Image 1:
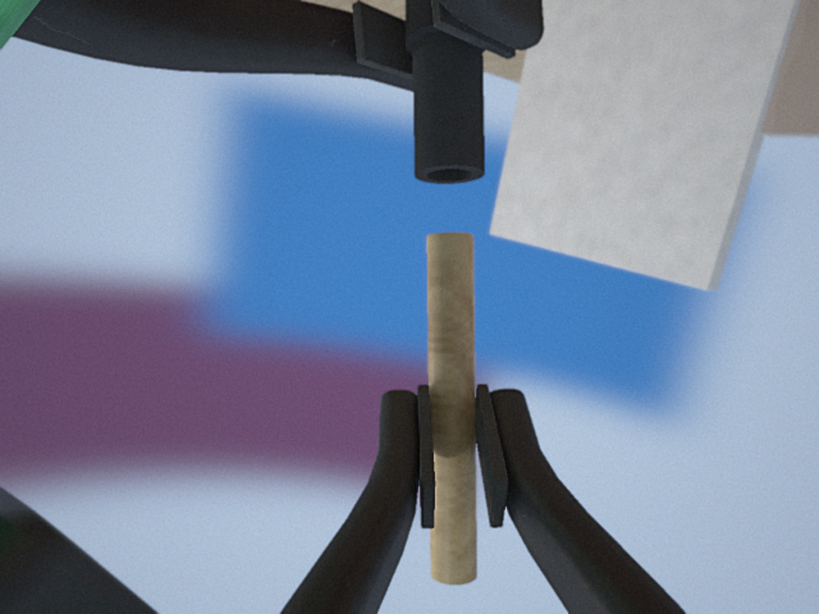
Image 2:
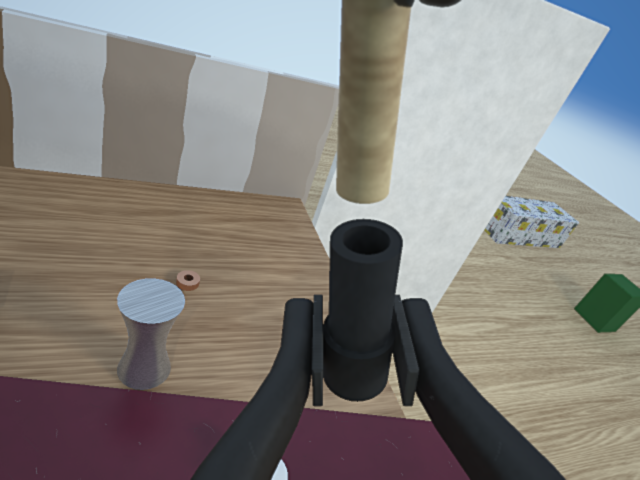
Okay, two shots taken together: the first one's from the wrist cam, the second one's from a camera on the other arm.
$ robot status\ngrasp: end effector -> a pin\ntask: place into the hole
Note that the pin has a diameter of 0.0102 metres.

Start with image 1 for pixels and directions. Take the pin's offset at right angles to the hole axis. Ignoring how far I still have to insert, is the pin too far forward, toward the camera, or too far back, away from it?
It's too far forward.
